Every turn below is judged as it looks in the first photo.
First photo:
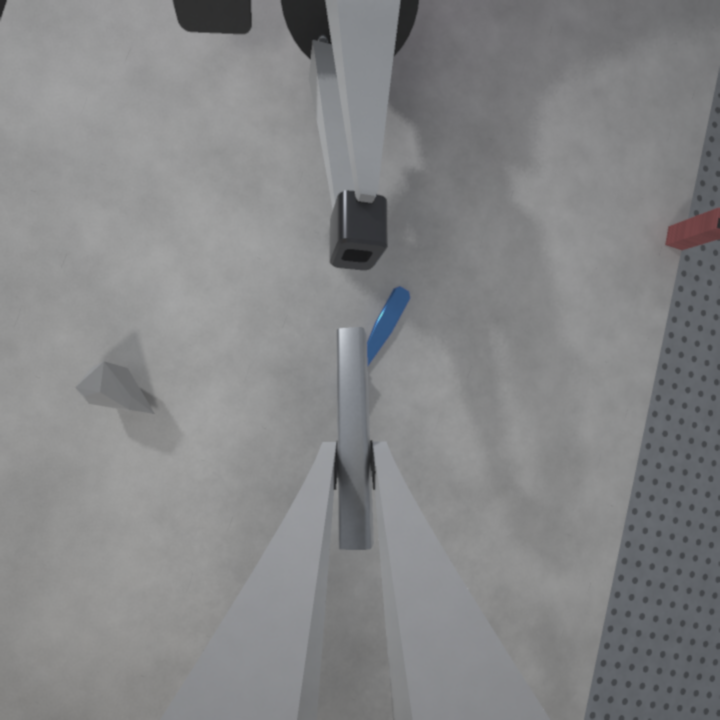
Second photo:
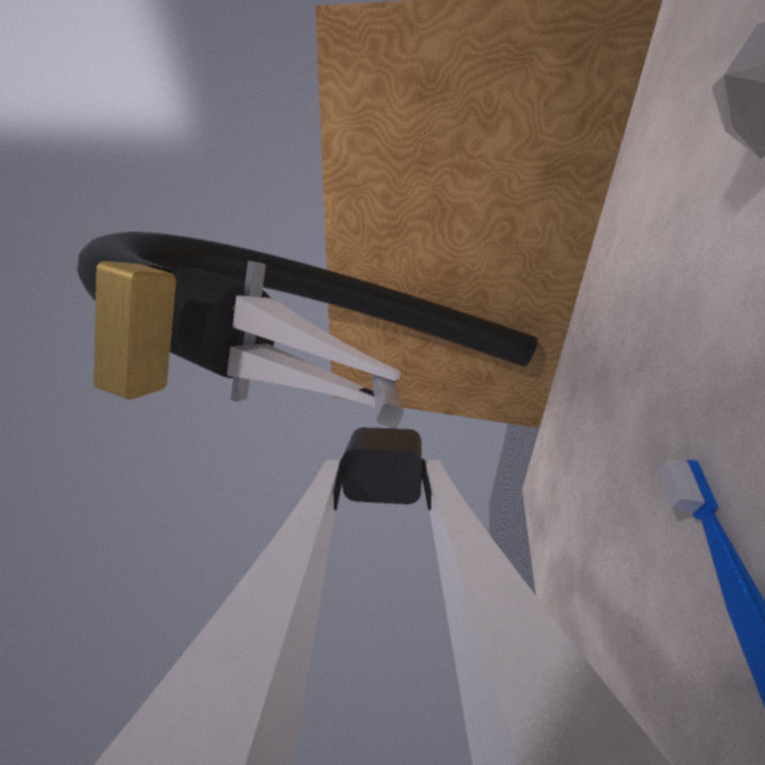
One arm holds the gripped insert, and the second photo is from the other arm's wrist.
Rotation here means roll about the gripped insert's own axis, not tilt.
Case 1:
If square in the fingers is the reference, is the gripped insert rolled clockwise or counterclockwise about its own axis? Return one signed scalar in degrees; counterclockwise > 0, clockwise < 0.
9

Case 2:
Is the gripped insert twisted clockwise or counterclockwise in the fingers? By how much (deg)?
counterclockwise, 9°

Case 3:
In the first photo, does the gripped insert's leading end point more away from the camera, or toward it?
away
